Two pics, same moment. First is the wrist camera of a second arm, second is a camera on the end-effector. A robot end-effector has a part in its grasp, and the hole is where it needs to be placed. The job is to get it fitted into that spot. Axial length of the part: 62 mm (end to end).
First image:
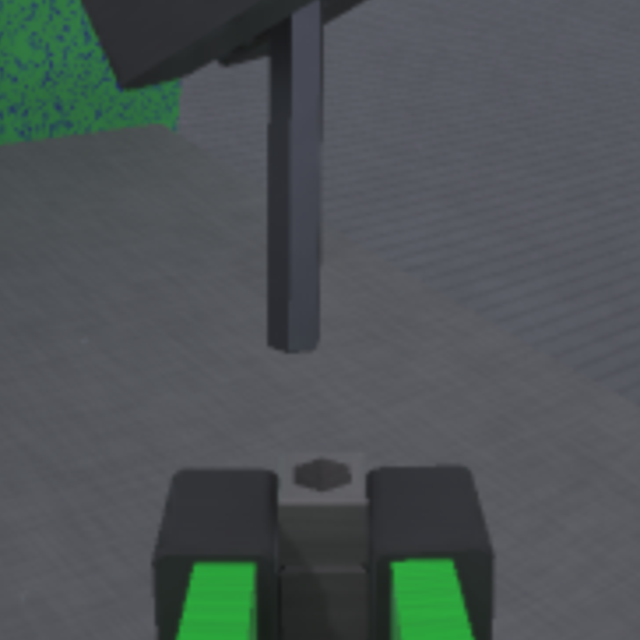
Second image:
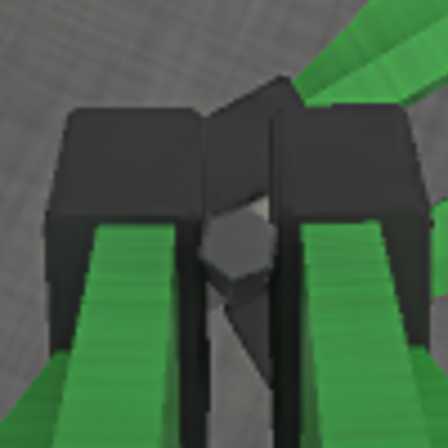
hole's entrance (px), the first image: (322,474)
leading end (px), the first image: (293,345)
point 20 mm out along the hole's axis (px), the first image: (319,276)
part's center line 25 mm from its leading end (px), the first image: (296,72)
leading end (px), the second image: (238,279)
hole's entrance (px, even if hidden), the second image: (252,246)
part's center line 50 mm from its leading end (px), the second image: (238,254)
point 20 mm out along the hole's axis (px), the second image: (278,227)
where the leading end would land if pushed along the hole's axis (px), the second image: (226,286)
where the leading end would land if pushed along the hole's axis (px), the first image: (295,450)

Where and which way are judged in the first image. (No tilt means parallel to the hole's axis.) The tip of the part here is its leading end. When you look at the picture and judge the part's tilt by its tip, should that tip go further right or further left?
The tip should go further right.

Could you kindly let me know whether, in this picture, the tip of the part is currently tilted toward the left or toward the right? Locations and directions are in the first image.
The tip is tilted toward the left.

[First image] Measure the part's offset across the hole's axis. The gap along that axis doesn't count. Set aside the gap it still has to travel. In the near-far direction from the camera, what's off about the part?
It's too far from the camera.

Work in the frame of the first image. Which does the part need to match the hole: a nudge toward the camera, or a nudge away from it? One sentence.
It needs a nudge toward the camera.

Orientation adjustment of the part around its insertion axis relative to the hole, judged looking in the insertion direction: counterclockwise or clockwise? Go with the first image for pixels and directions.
counterclockwise

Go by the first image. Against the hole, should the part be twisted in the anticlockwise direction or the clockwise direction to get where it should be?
anticlockwise

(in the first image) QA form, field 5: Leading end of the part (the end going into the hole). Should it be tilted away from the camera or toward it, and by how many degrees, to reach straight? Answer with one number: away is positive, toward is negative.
6°

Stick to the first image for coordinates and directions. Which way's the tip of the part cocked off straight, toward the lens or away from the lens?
Toward

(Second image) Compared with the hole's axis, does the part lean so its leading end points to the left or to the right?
right

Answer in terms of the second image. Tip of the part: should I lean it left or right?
Left.

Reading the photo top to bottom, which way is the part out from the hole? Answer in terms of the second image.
Toward the bottom

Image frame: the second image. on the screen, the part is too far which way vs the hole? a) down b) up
a
